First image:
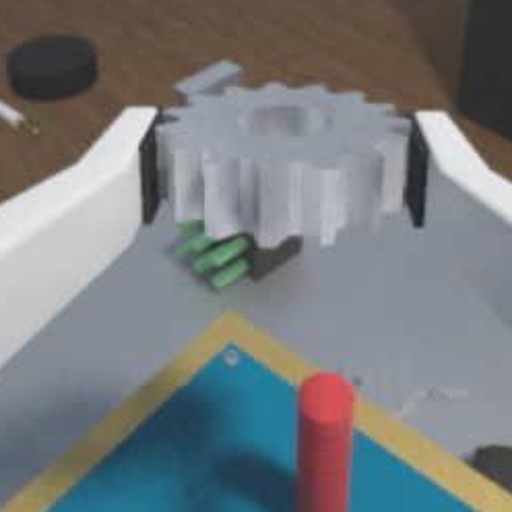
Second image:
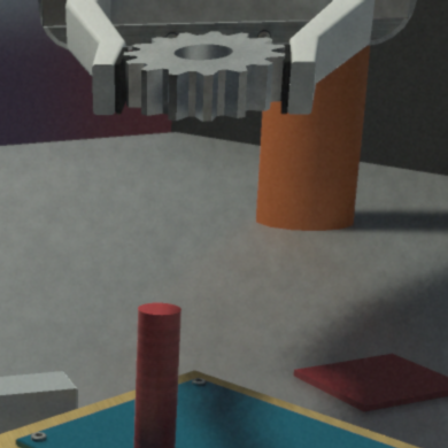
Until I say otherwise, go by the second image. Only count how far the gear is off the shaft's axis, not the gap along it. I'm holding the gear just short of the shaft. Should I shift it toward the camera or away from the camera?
I should shift it toward the camera.
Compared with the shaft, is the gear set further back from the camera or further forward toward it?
Further back
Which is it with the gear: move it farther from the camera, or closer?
Move it closer to the camera, 4 mm.
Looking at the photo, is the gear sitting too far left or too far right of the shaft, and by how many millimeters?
Too far right, 10 mm
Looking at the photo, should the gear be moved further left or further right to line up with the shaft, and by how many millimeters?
Further left, 10 mm
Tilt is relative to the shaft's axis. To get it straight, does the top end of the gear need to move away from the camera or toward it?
Away
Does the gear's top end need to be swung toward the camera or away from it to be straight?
The top end needs to be swung away from the camera.
